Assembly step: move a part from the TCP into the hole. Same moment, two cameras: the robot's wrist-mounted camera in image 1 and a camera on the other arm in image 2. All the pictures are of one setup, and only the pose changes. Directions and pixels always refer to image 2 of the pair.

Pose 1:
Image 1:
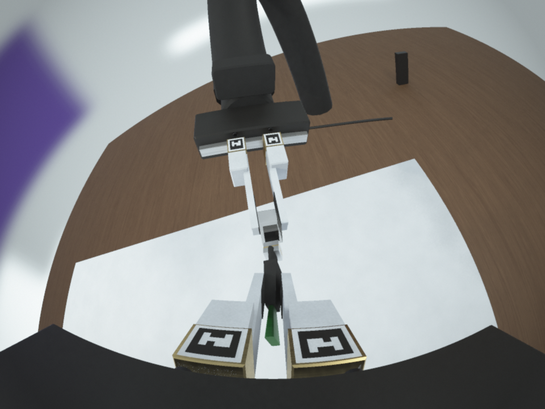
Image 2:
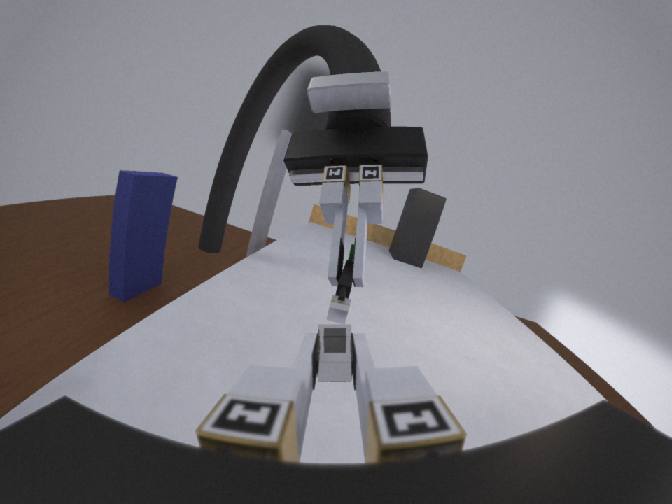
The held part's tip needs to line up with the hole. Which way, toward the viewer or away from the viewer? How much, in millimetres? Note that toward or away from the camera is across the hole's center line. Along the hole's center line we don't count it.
away, 2.6 mm
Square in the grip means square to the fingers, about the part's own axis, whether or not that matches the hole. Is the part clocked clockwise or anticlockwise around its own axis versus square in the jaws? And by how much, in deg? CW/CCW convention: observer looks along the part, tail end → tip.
anticlockwise, 15 degrees
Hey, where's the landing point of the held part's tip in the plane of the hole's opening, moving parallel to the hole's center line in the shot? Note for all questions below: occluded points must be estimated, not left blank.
[337, 332]

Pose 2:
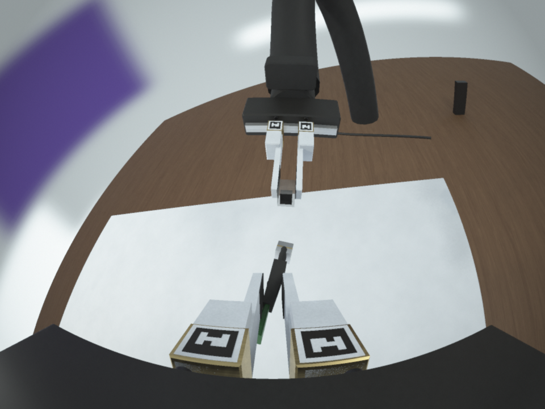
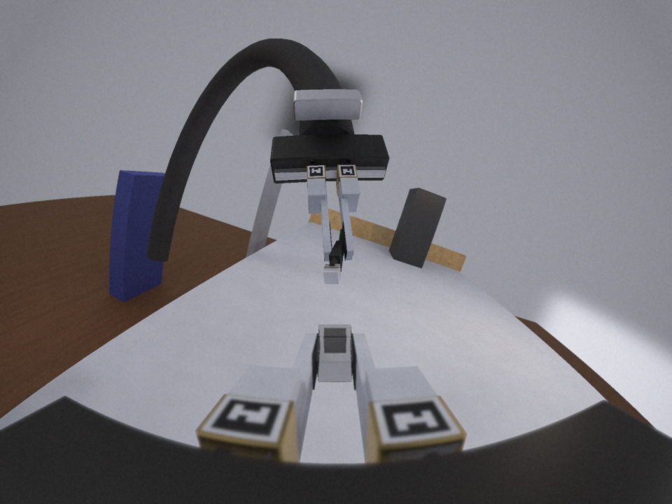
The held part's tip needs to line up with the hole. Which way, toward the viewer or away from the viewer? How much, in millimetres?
toward, 2.9 mm
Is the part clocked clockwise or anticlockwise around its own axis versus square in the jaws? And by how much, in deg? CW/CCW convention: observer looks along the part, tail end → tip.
clockwise, 5 degrees
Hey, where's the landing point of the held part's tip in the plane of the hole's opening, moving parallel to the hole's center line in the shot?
[328, 339]

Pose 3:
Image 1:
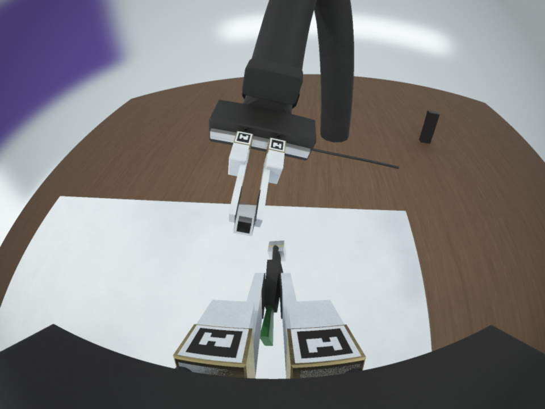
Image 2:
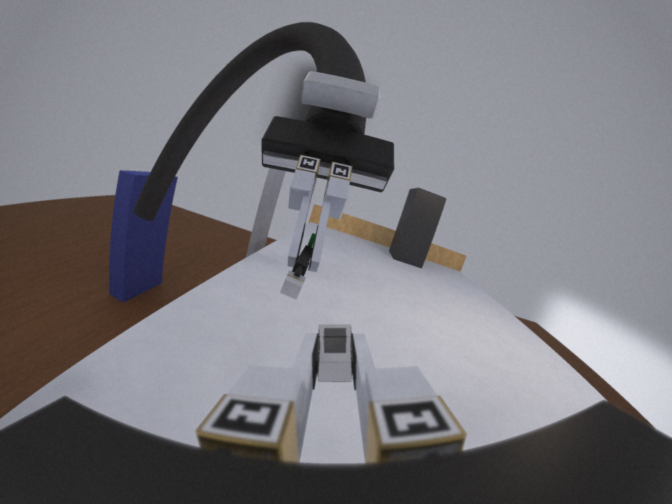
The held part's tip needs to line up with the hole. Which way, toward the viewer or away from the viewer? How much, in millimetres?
away, 6.4 mm
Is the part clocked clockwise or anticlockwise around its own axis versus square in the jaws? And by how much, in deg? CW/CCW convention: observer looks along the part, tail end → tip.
anticlockwise, 10 degrees
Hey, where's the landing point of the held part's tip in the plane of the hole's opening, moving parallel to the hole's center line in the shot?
[283, 320]
